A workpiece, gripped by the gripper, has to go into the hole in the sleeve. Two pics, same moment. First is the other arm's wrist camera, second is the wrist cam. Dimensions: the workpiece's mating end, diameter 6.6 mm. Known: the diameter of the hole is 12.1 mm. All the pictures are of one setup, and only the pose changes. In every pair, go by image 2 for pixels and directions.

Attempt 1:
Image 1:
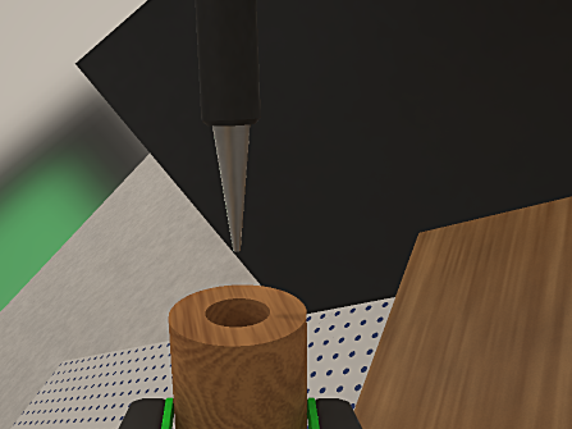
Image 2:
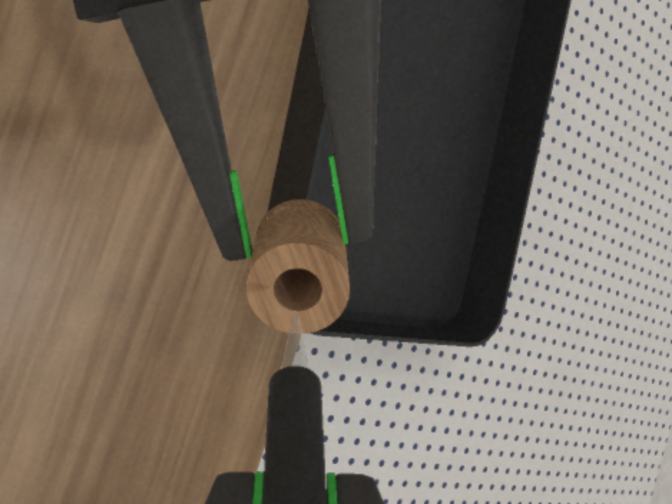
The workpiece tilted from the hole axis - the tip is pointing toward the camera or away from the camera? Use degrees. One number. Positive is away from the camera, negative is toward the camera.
-4
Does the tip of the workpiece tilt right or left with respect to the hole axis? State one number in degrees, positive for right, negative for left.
-2
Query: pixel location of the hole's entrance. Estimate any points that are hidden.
(297, 290)
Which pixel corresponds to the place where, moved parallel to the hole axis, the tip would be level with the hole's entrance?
(296, 290)
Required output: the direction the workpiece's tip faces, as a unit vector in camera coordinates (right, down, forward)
[0.00, -0.46, 0.89]

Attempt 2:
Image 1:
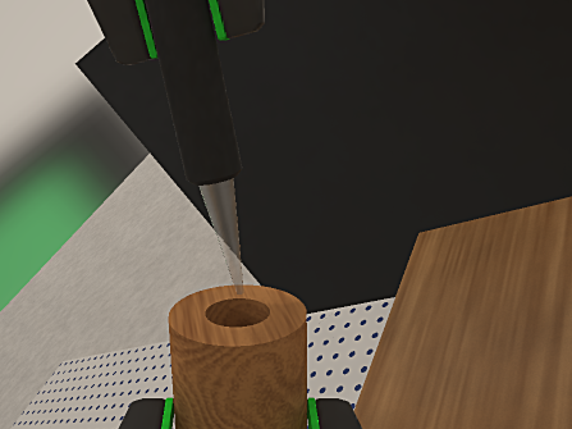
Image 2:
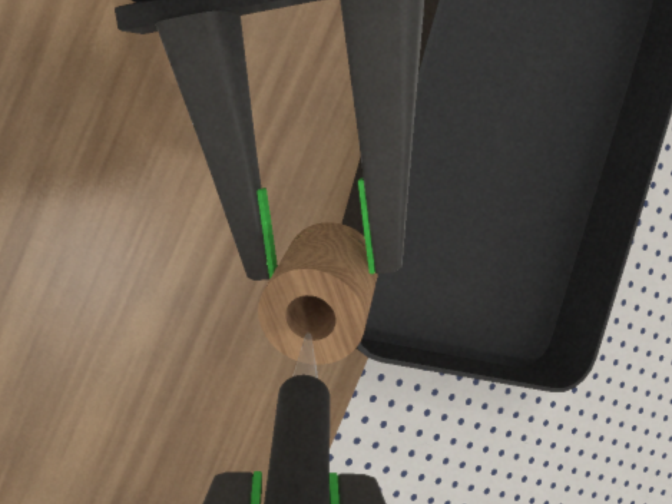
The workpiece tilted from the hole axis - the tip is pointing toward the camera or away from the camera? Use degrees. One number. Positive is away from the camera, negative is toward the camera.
4
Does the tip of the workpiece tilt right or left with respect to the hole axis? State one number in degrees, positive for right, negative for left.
-9
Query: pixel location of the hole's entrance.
(310, 318)
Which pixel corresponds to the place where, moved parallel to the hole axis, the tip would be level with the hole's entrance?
(310, 330)
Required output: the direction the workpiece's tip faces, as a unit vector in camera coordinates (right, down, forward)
[0.06, -0.36, 0.93]
